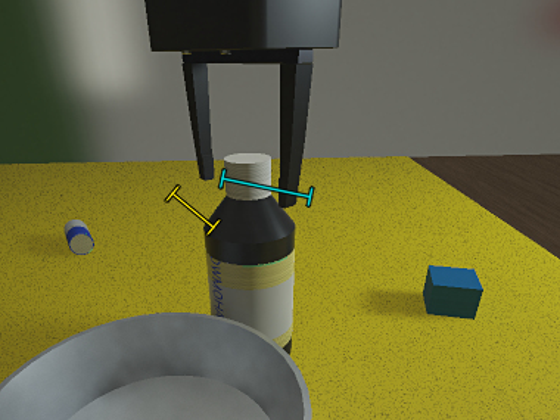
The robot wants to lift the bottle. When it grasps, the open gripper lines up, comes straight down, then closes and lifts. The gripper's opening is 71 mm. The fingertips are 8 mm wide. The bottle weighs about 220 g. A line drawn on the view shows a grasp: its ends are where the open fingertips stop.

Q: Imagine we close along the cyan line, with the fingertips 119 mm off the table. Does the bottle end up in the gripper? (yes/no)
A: no
